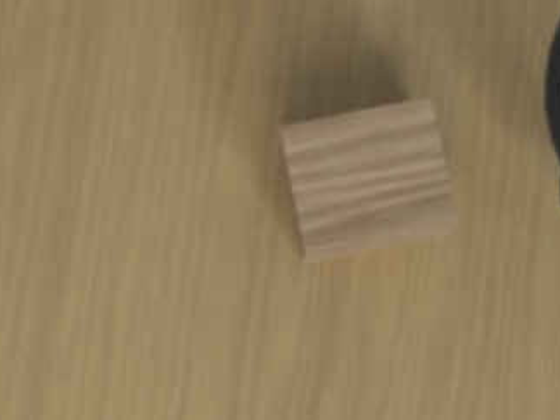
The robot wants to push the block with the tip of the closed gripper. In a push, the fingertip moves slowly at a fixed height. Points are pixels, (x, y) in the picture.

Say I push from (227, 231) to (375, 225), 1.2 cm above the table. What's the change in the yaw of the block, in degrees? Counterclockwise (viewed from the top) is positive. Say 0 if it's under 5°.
23
